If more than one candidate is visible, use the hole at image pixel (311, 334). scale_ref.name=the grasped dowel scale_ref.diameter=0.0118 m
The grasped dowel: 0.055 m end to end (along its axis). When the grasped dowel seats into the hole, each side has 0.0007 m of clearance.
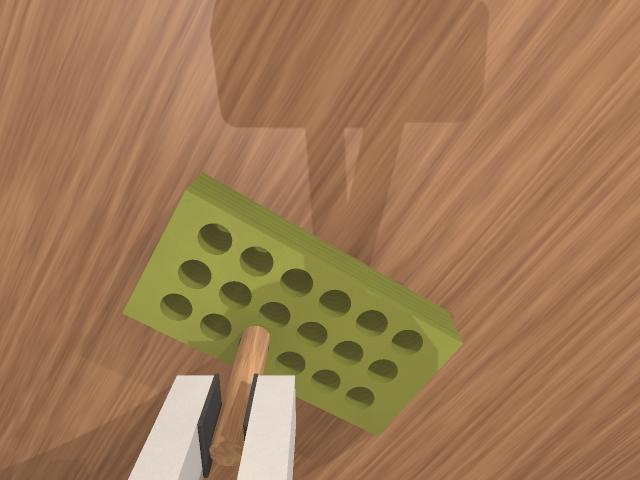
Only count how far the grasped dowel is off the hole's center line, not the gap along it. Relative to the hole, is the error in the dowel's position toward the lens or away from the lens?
Away from the lens
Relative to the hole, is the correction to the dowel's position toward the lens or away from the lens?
Toward the lens
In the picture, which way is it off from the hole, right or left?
left
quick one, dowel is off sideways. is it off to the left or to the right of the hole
to the left
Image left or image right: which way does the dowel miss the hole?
Image left
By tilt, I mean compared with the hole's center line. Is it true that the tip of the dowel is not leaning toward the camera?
No
